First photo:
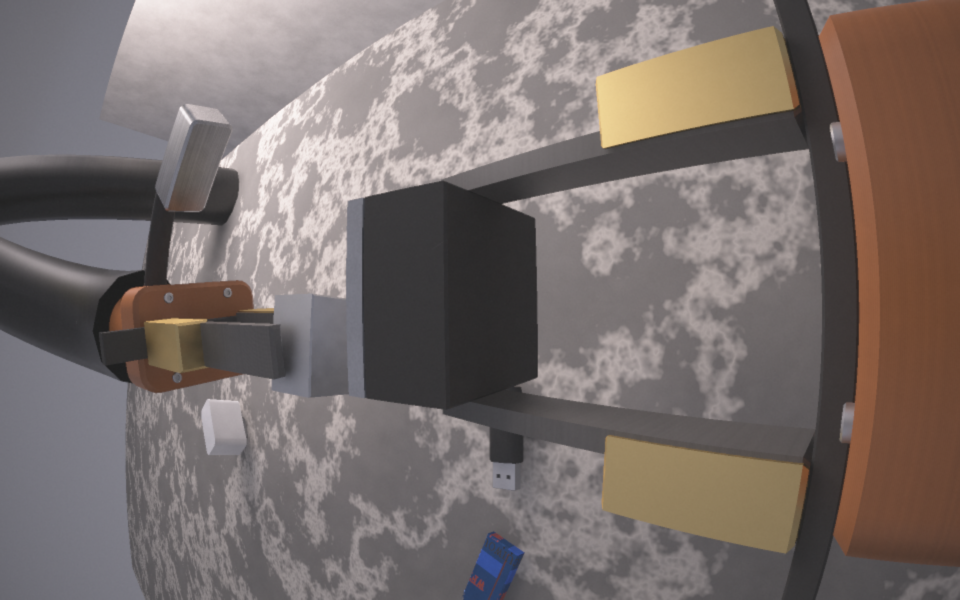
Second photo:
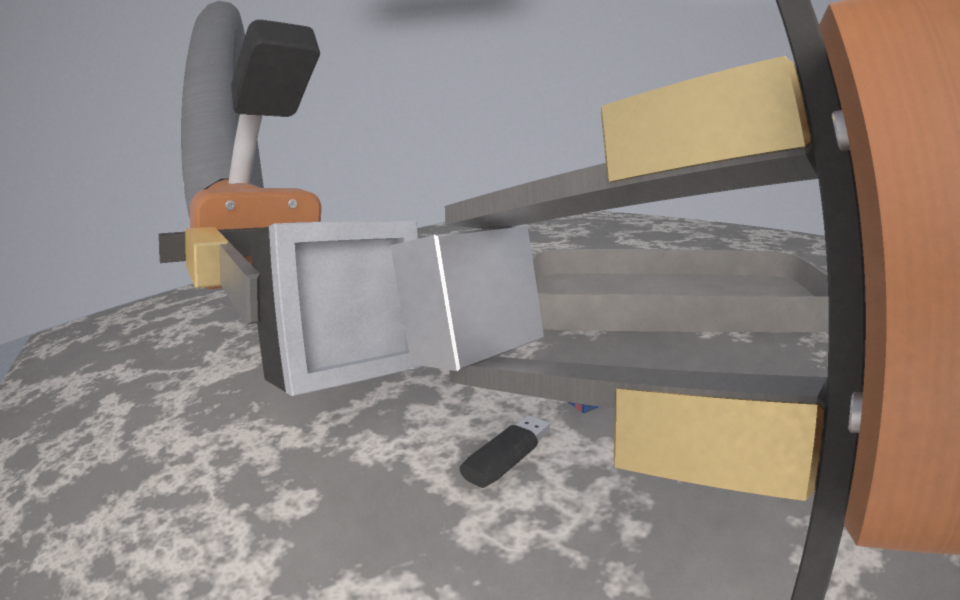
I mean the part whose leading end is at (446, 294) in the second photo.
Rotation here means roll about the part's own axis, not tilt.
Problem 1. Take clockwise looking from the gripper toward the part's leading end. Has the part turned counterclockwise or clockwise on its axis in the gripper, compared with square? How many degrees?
Counterclockwise, 10°

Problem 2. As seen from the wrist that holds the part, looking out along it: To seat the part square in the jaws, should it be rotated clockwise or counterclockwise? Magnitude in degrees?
Clockwise, 10°

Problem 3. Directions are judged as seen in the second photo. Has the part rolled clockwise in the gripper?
No
